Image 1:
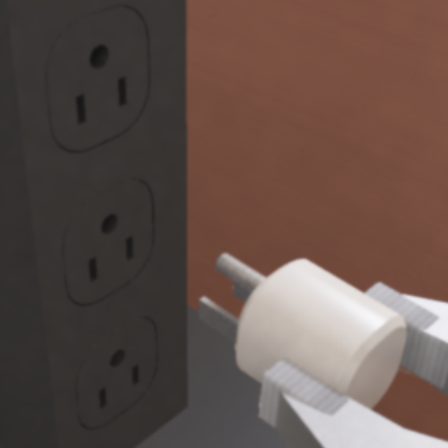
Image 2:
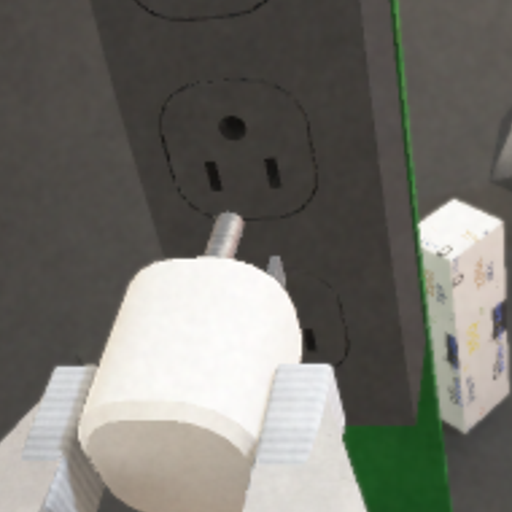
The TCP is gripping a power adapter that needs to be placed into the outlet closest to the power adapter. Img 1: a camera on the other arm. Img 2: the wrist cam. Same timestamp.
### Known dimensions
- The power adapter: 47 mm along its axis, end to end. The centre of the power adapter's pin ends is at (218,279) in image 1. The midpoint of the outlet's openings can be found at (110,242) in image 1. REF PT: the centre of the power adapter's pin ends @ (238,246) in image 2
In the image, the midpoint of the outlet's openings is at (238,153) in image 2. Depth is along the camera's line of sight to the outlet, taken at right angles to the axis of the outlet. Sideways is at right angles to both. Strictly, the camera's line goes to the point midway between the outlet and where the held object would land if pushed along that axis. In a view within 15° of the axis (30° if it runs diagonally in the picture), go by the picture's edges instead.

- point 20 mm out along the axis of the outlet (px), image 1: (165,275)
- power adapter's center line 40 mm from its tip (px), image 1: (348,361)
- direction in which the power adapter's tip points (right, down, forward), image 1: [-0.77, -0.45, 0.45]
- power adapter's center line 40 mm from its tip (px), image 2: (184,433)
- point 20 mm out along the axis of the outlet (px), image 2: (211,213)
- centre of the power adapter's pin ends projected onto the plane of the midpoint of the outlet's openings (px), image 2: (275,150)
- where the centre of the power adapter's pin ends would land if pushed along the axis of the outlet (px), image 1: (133,229)
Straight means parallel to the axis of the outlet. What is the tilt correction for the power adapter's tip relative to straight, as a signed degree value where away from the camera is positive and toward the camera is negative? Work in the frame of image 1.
+3°
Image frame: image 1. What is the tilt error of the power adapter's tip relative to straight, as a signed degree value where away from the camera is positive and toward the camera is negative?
-3°
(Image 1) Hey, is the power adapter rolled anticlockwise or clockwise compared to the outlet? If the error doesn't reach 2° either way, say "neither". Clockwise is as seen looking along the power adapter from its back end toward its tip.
neither
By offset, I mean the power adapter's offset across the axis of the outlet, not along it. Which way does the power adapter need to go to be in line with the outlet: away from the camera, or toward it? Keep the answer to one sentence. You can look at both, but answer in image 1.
It needs to go toward the camera.
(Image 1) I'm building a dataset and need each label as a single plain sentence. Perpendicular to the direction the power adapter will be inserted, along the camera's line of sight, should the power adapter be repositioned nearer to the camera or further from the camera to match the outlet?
It should be repositioned nearer to the camera.
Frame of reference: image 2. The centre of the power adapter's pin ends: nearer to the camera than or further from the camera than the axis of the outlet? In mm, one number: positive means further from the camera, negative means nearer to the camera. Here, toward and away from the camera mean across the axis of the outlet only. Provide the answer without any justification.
-4.1
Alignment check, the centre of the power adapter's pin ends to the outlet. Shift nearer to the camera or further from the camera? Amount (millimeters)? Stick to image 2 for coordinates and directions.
further, 4.1 mm
